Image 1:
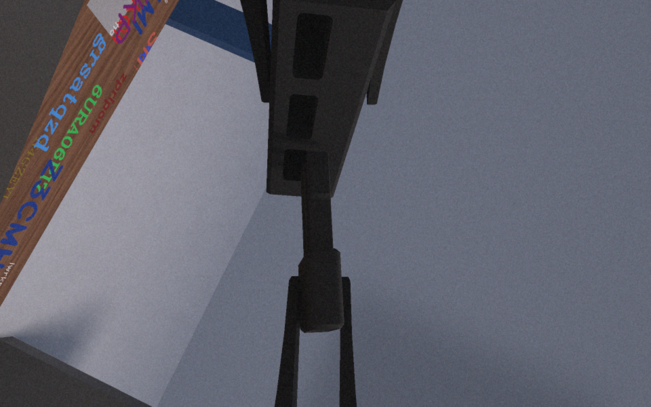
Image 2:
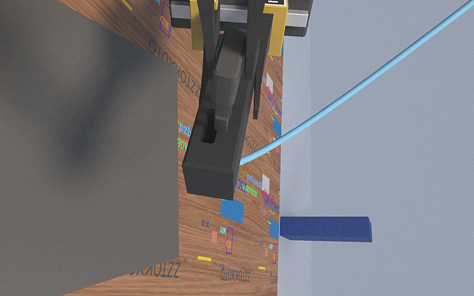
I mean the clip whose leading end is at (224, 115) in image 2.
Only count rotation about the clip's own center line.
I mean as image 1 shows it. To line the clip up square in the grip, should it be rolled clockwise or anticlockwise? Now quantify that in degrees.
12° anticlockwise

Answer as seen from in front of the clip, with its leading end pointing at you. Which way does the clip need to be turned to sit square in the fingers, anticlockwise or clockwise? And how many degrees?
12° clockwise

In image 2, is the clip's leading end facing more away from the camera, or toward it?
Away

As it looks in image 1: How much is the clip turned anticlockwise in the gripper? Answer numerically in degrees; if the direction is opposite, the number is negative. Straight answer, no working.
-12

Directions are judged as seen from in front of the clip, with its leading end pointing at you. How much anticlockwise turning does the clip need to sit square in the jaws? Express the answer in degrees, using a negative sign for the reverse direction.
-12
